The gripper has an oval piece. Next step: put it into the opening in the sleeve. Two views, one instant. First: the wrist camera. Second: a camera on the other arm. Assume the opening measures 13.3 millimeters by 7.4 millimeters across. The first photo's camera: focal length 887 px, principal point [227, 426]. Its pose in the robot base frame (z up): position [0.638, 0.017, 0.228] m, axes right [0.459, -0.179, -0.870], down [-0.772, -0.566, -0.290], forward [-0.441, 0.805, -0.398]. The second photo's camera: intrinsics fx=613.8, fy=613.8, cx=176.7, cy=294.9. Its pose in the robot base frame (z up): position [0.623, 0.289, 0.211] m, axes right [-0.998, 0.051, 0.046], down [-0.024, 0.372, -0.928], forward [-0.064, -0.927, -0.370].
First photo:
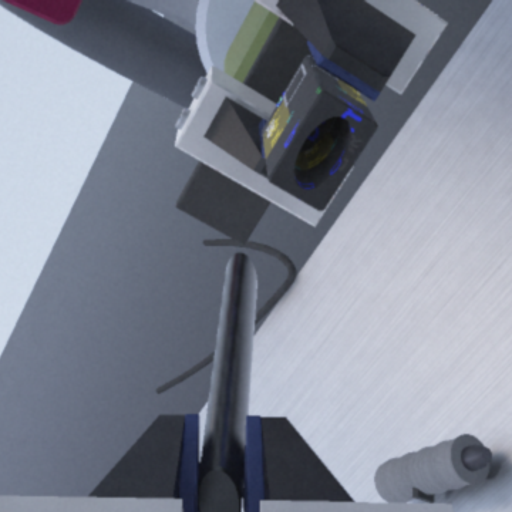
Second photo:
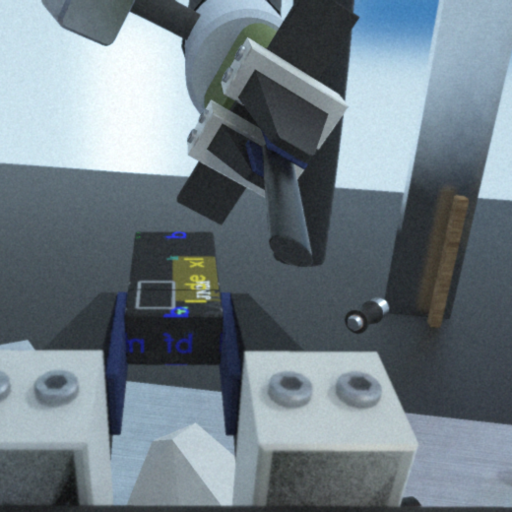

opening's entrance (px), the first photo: [322, 153]
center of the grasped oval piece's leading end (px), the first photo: [241, 281]
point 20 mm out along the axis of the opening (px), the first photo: [334, 191]
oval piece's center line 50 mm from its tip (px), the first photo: [224, 452]
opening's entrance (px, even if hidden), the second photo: [174, 253]
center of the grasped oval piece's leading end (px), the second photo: [291, 252]
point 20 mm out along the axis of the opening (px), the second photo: [174, 215]
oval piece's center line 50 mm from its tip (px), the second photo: [279, 169]
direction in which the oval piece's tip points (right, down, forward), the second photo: [-0.09, 0.54, -0.83]
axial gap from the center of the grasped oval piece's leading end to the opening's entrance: 0.5 mm
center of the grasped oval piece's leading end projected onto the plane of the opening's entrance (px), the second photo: [291, 253]
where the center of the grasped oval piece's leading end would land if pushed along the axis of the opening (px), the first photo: [241, 280]
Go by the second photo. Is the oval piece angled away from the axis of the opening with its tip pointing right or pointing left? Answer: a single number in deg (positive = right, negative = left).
-5.2
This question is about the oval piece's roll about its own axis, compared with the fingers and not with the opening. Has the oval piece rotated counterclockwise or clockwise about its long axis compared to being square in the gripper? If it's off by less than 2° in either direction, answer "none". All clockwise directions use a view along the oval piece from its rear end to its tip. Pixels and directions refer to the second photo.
counterclockwise
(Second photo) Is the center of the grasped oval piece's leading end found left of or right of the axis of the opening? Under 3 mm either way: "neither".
right
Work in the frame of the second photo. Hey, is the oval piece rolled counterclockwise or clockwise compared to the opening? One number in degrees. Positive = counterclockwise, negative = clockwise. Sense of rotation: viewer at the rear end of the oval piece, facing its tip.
+33.2
